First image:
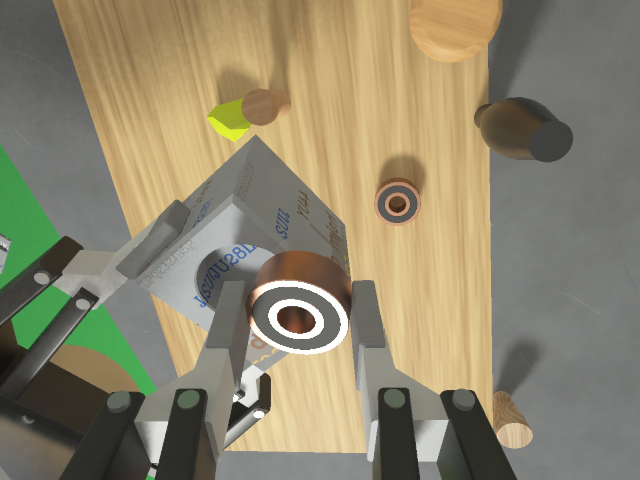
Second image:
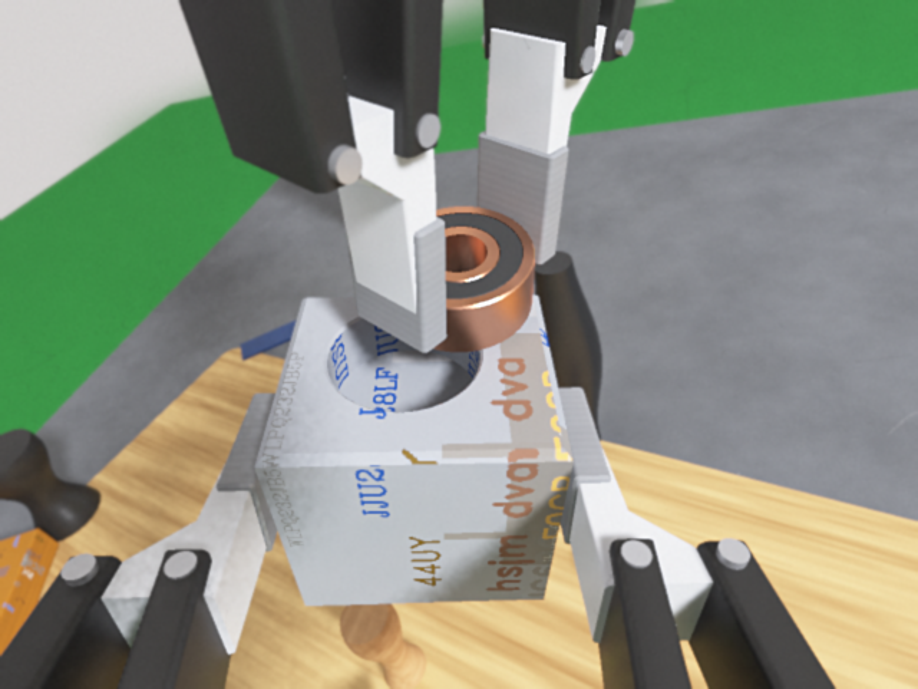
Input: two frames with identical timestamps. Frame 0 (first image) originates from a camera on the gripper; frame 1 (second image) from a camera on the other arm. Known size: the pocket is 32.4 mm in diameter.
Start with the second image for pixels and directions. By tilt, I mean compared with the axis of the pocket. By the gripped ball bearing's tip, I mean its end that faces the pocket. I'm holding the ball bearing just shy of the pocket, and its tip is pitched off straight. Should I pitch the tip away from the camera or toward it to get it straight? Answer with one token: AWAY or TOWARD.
TOWARD
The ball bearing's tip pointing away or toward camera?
away
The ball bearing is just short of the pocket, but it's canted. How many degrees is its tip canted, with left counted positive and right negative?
-4°
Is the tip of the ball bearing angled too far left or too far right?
Too far right
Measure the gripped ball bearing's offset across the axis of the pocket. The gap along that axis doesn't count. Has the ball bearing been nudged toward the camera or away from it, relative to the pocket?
Away from it
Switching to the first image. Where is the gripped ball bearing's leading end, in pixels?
(304, 289)
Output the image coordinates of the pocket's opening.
(244, 285)
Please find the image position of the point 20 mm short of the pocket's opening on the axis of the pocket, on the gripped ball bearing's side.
(234, 328)
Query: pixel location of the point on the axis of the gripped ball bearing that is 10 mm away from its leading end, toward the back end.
(298, 311)
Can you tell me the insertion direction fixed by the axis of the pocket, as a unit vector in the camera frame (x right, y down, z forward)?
[-0.01, -0.55, 0.84]
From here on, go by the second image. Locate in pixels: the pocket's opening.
(404, 353)
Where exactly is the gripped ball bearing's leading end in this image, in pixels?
(462, 298)
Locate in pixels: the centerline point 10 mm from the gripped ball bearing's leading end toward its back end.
(459, 265)
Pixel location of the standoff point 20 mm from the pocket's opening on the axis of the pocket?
(397, 274)
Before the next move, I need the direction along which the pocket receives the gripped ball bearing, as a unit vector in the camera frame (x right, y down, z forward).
[0.00, 0.75, 0.66]
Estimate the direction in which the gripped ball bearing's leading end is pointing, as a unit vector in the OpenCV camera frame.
[0.06, 0.64, 0.77]
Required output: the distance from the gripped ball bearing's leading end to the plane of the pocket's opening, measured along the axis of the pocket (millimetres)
2.8 mm
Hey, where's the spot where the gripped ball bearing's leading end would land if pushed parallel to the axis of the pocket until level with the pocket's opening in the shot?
(462, 307)
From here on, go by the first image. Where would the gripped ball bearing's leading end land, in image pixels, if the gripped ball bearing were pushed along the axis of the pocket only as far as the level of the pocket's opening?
(304, 284)
